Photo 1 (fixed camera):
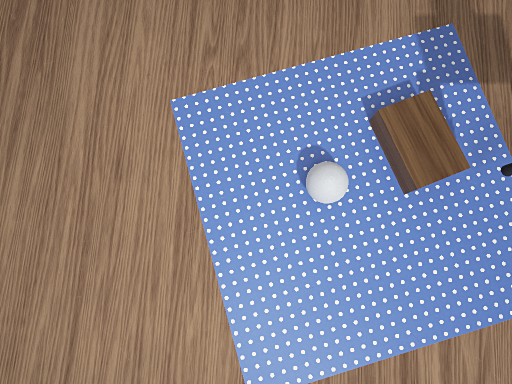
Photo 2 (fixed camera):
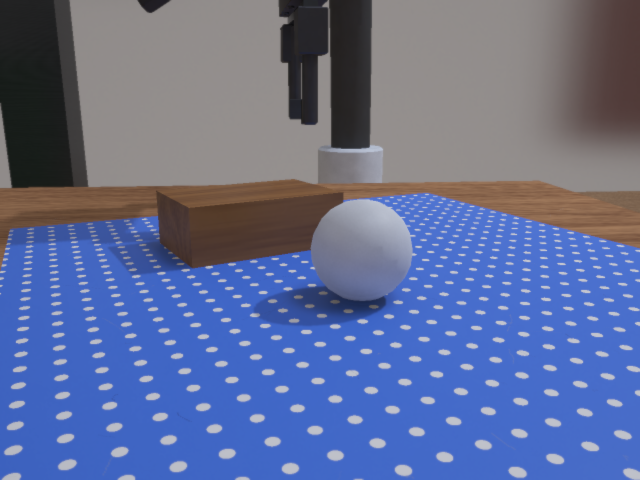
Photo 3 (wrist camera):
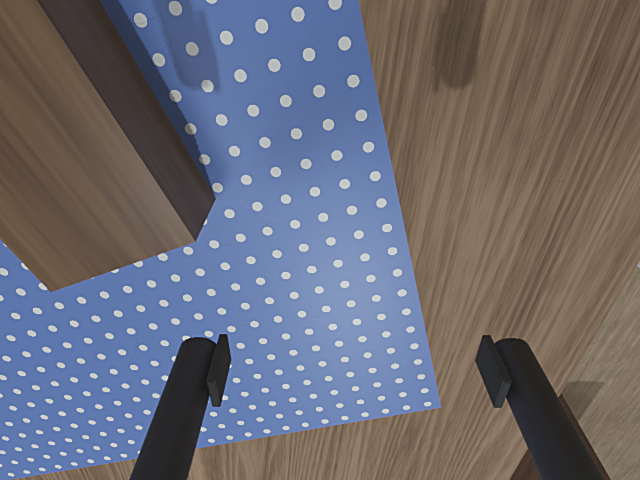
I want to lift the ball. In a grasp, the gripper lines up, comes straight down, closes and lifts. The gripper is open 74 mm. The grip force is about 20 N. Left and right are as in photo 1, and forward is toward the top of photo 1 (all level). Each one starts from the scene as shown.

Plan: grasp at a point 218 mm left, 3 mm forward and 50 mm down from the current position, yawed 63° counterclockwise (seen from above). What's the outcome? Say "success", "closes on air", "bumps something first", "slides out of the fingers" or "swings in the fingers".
success

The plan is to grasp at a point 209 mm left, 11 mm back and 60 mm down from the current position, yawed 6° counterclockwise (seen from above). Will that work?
Yes

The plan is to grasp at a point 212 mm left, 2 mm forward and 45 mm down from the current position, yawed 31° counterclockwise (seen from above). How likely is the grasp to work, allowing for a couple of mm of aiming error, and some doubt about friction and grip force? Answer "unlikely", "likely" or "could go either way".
likely

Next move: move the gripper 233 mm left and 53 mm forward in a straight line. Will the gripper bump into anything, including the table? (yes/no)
no
